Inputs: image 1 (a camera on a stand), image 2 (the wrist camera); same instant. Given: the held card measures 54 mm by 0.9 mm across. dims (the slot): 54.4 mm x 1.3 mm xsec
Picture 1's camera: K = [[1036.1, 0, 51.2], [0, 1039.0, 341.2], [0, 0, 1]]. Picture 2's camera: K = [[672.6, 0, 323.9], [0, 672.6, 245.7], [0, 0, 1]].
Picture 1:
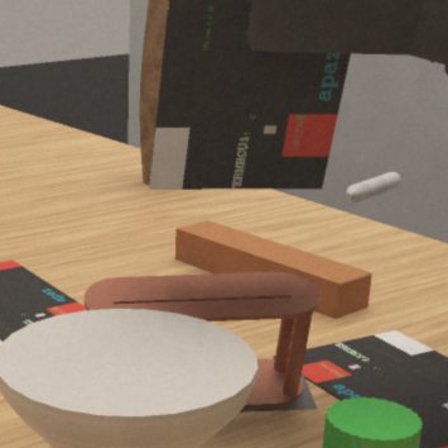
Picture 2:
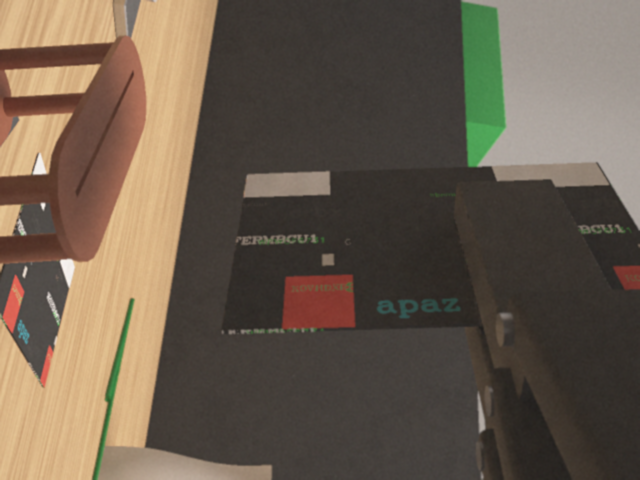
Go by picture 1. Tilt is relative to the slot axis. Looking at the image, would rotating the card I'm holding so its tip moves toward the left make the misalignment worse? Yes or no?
Yes

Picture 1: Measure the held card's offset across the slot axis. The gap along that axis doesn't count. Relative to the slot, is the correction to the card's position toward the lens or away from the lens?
Toward the lens

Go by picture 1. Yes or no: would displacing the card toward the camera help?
Yes

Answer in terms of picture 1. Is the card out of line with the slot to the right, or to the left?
right

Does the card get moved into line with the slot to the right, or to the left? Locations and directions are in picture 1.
left
